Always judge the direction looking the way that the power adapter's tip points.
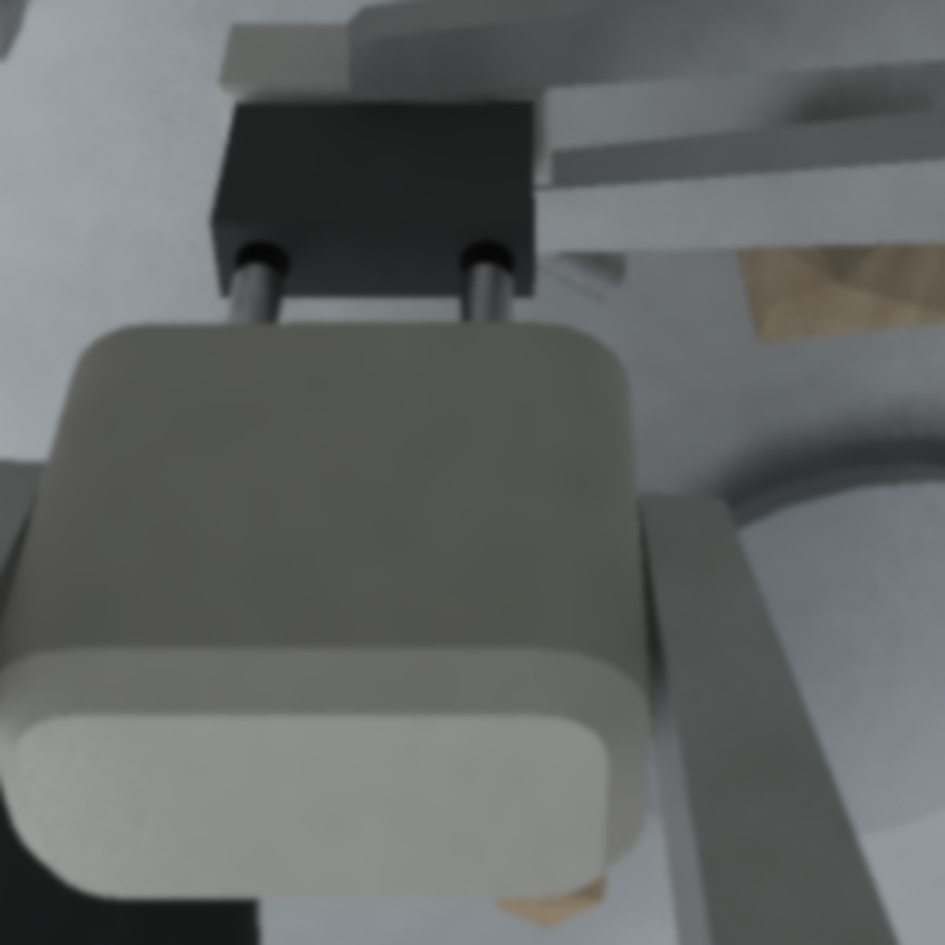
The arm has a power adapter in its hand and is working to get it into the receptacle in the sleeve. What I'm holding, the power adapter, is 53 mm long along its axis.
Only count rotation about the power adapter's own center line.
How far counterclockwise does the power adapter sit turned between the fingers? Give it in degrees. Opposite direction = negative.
+4
